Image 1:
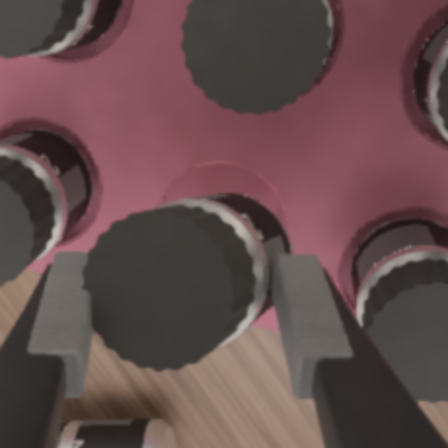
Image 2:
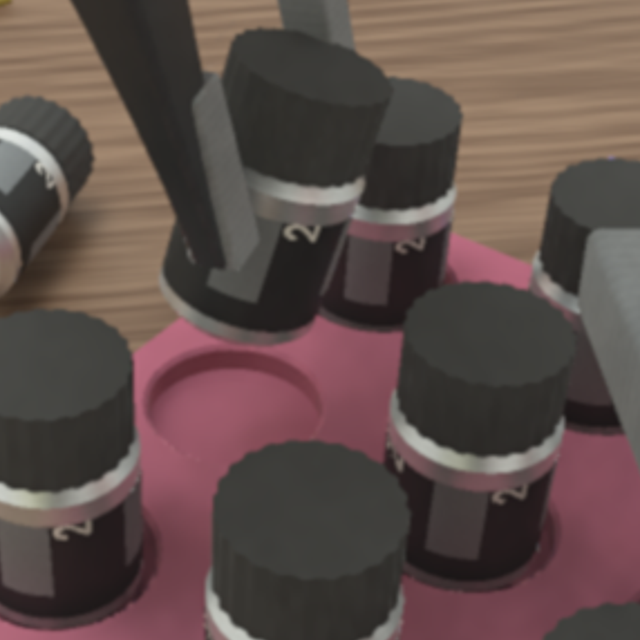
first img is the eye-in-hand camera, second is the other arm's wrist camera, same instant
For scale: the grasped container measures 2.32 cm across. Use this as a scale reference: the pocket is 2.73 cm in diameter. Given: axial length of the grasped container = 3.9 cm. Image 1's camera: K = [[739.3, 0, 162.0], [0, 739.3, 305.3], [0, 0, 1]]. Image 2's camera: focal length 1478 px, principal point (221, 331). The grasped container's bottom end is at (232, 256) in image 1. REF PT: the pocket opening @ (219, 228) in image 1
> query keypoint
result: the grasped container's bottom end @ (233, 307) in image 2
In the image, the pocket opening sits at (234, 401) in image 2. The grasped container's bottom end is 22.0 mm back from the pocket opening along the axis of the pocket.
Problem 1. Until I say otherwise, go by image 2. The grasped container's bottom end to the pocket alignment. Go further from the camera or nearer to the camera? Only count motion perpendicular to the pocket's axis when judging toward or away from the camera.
further
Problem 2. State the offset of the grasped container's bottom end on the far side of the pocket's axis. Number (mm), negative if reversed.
-4.9
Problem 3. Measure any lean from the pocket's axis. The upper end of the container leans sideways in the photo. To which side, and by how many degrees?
Right, 14°
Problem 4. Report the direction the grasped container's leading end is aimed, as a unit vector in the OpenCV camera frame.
[-0.26, 0.81, 0.53]
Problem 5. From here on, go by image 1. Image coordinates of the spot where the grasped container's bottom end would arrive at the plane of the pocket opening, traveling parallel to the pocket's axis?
(242, 222)
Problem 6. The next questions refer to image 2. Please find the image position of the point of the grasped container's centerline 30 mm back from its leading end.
(294, 123)
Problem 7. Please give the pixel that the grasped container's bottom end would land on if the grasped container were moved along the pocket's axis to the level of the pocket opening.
(230, 422)
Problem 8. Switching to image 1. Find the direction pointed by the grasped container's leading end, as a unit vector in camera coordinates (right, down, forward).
[0.36, -0.19, 0.92]
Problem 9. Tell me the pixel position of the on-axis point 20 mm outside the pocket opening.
(208, 259)
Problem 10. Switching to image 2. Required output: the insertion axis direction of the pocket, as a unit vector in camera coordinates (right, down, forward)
[-0.02, 0.78, 0.62]
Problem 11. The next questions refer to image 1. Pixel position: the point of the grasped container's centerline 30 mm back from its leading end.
(176, 282)
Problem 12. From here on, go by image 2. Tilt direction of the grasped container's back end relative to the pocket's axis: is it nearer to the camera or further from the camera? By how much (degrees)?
further, 5 degrees
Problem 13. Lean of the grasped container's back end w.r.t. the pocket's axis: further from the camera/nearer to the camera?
further
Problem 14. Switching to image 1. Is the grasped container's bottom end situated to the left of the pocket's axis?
no
